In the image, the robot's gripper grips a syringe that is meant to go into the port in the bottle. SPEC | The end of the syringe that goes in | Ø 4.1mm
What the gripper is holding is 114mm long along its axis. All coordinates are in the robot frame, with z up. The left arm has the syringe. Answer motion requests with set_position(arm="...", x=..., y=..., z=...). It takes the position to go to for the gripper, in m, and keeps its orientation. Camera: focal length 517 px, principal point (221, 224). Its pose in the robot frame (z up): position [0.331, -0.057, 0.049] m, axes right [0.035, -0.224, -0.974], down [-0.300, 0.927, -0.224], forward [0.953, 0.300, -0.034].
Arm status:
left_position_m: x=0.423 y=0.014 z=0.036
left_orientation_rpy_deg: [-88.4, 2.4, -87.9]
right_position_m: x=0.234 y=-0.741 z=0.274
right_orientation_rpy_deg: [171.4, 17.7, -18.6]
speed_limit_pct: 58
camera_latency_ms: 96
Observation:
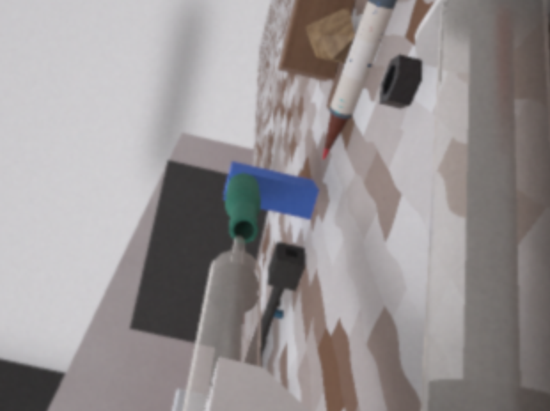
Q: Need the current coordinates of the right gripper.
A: x=0.234 y=-0.741 z=0.274
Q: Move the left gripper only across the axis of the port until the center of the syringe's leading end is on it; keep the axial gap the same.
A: set_position(arm="left", x=0.423, y=0.011, z=0.035)
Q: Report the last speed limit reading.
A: 58%
